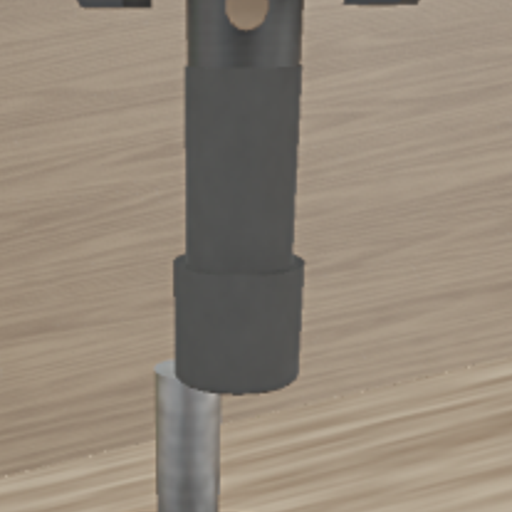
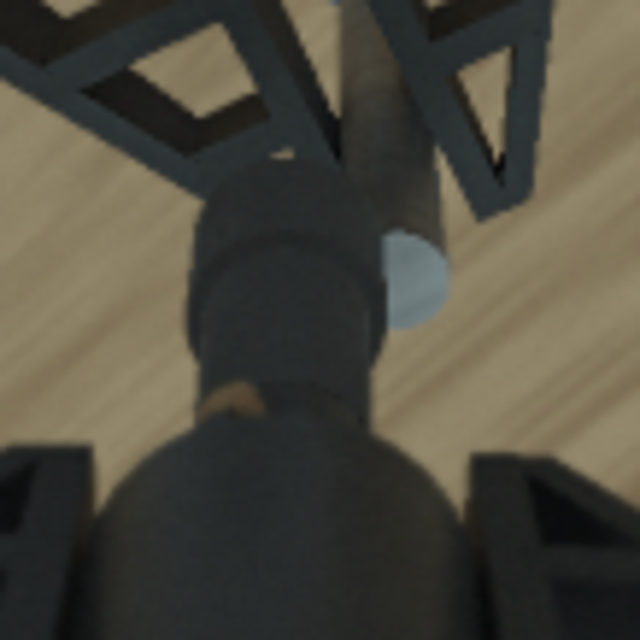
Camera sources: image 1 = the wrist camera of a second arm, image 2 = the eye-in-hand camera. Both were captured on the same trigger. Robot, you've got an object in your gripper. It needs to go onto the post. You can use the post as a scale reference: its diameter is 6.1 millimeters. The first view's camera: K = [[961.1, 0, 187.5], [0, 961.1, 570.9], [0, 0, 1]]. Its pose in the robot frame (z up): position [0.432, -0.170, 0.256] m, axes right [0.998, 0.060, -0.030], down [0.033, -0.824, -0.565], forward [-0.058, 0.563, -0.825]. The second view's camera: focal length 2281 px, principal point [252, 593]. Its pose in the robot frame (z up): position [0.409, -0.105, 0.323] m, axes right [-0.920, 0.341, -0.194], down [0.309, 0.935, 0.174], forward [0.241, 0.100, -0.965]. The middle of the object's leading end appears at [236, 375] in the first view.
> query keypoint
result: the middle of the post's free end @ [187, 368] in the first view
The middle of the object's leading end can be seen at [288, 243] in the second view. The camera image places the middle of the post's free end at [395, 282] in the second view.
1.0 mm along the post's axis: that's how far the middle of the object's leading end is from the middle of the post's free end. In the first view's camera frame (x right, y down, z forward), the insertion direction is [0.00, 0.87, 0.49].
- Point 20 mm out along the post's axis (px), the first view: [187, 124]
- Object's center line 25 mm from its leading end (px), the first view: [244, 39]
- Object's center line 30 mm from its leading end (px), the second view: [280, 538]
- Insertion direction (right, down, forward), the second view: [0.02, -0.57, 0.82]
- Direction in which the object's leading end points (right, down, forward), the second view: [0.03, -0.56, 0.83]
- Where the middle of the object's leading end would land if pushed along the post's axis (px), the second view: [288, 235]
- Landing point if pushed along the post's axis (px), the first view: [236, 387]
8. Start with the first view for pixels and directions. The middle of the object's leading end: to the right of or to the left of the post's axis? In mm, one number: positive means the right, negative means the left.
4
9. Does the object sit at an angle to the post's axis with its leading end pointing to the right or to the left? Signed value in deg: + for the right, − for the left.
0.2
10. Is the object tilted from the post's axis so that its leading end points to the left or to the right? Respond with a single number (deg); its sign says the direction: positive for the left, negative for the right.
-0.2
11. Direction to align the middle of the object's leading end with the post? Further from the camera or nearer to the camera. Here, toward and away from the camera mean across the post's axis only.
Further
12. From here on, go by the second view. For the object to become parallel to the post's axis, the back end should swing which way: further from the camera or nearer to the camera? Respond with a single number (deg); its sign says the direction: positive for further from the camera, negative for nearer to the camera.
0.7
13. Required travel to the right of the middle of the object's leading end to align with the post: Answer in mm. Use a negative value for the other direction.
6
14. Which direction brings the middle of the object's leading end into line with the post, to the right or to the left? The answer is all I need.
Right
